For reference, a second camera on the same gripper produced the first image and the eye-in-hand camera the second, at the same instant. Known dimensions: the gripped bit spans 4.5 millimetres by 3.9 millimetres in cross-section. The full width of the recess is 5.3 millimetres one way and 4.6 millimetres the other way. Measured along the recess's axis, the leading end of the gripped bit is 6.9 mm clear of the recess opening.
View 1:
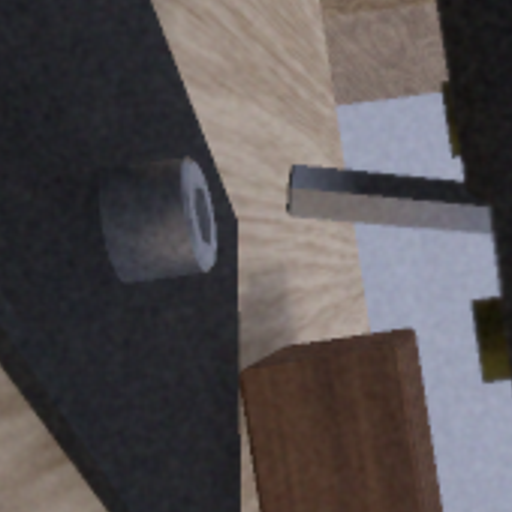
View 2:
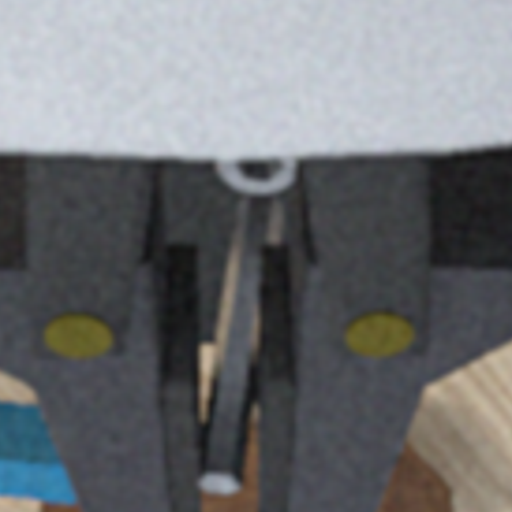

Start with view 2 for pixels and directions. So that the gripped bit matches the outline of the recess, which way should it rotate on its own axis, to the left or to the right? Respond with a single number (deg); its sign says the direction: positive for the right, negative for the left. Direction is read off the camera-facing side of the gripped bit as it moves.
5
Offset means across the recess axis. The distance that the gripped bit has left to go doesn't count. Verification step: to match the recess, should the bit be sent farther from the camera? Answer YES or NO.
YES
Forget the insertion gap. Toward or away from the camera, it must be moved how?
Away from the camera
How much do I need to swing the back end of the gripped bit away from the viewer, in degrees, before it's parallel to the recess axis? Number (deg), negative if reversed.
-11
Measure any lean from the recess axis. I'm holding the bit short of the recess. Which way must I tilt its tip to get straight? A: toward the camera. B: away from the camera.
B
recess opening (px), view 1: [202, 214]
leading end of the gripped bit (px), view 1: [289, 190]
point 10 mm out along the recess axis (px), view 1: [332, 196]
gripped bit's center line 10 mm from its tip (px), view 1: [419, 203]
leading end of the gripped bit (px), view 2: [262, 202]
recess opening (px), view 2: [259, 165]
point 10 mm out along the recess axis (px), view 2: [261, 234]
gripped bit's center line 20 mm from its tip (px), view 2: [233, 381]
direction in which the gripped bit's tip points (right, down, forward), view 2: [0.14, -0.93, 0.33]
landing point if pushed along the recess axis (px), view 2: [261, 156]
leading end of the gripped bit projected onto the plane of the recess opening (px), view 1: [198, 203]
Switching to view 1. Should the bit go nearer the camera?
No
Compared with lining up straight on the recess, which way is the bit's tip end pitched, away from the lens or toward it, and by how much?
Toward the lens, 5°
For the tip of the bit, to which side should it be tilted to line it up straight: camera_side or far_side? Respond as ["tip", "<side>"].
["tip", "far_side"]
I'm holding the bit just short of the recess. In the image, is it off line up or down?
up
